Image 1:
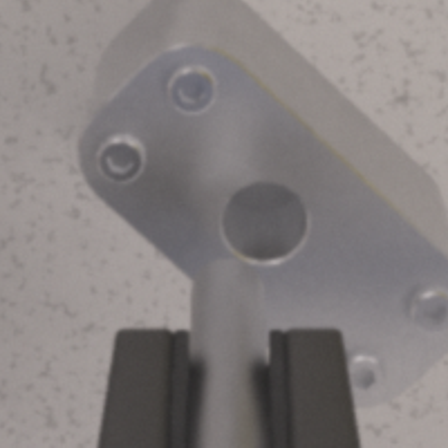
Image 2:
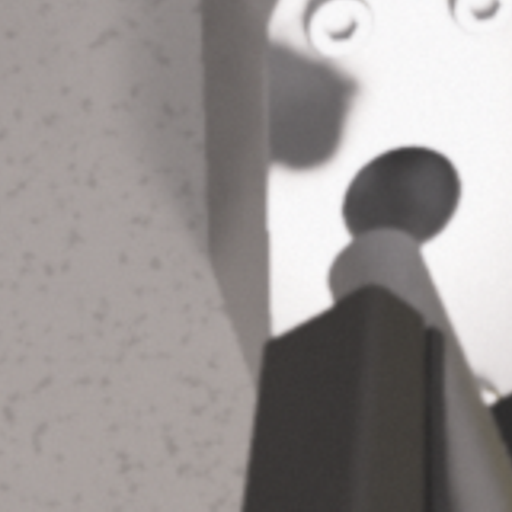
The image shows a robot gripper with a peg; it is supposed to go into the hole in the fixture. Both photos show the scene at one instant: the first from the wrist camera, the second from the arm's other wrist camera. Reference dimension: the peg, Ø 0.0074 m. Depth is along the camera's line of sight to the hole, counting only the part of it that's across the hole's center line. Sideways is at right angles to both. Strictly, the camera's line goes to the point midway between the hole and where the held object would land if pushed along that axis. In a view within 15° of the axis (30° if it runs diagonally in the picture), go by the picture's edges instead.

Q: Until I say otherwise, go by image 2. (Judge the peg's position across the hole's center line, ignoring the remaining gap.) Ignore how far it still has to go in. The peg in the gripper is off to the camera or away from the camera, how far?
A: To the camera, 3 mm.
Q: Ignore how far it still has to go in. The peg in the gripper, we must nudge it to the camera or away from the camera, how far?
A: Away from the camera, 3 mm.
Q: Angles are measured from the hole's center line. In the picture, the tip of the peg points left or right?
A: right
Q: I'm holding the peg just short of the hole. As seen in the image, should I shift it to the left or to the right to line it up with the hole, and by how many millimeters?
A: To the right, 4 mm
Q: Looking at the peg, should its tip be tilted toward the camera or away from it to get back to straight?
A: away
